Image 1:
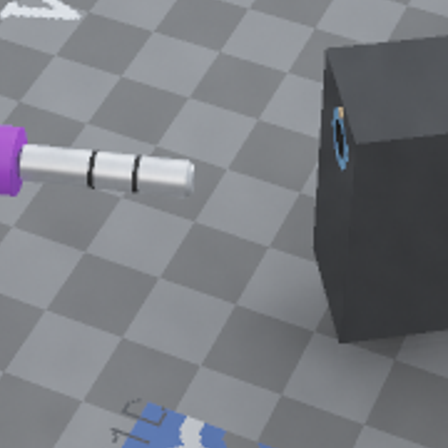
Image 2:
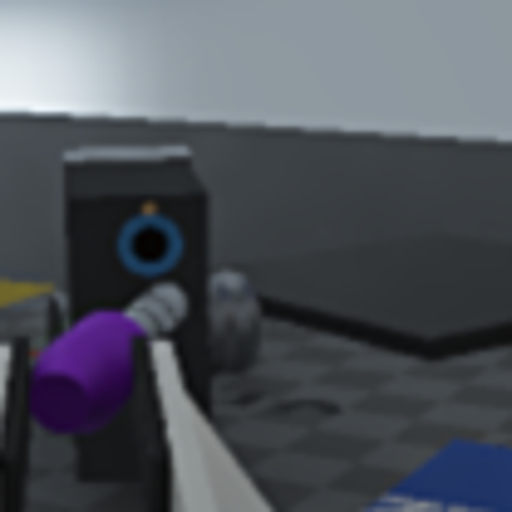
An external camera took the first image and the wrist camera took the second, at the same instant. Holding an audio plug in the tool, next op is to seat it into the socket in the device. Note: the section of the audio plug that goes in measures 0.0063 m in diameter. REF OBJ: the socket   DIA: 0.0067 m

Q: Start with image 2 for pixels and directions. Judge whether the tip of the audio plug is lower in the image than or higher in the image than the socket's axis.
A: Lower
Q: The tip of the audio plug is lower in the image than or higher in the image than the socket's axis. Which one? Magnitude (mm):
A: 4.5 mm lower
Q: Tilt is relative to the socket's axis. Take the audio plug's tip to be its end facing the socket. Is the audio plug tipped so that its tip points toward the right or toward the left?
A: Its tip points toward the right.
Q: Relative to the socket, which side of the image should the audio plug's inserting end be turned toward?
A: Left
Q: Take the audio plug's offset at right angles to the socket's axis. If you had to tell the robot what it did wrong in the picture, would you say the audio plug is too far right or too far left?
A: I'd say it's too far right.
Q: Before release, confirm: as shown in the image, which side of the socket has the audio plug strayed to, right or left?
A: Right
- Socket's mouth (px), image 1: [339, 139]
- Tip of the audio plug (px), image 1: [193, 179]
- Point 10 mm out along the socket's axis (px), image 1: [281, 145]
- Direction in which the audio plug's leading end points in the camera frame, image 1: [0.99, 0.10, -0.10]
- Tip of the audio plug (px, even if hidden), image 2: [167, 303]
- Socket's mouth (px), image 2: [150, 244]
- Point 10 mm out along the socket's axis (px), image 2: [153, 255]
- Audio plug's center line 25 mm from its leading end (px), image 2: [121, 344]
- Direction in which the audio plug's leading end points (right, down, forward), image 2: [0.33, -0.20, 0.92]
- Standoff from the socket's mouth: 25.2 mm
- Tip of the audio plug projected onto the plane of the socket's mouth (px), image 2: [157, 270]
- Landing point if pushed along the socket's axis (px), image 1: [340, 162]
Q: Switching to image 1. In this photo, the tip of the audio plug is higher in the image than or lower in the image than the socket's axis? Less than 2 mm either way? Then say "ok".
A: Lower
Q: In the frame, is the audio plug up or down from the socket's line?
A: It's down from the line in the frame.
